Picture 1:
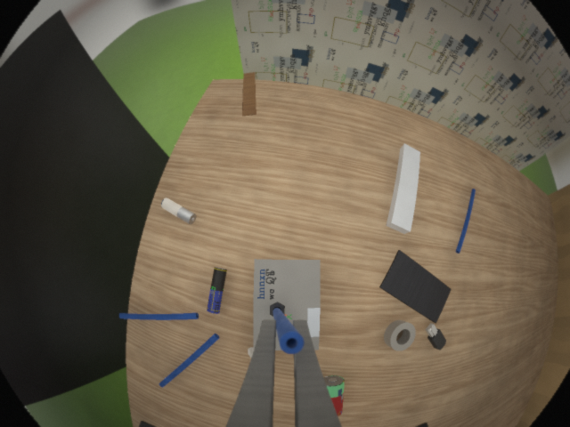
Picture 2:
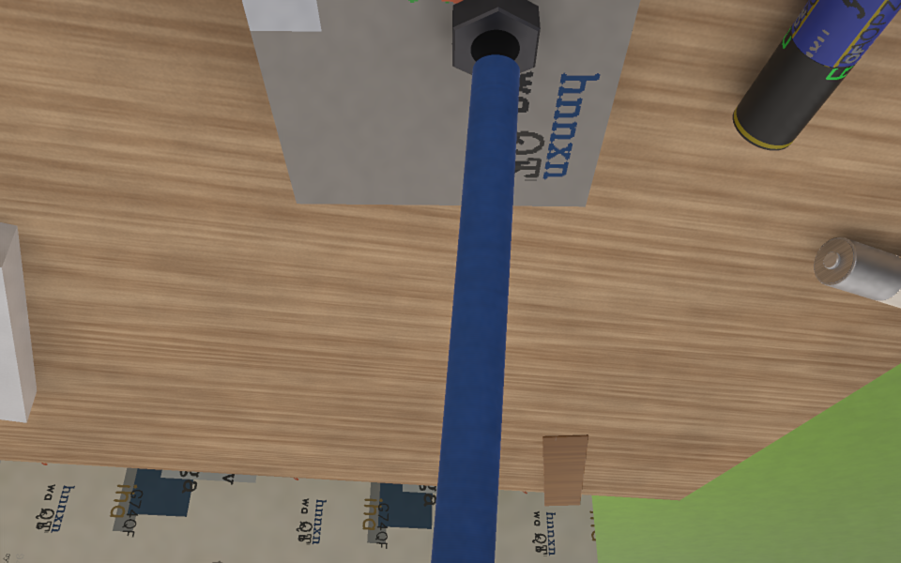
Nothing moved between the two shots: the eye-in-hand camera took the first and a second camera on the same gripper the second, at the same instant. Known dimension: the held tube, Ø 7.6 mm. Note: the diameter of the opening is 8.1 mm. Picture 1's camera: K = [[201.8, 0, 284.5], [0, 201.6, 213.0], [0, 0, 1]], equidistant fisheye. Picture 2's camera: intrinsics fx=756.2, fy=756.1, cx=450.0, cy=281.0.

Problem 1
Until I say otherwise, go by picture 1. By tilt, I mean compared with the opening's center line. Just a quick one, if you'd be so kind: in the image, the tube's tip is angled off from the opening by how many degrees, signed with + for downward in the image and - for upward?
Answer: +7°
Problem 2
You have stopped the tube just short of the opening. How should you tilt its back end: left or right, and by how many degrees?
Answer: Left, 4°
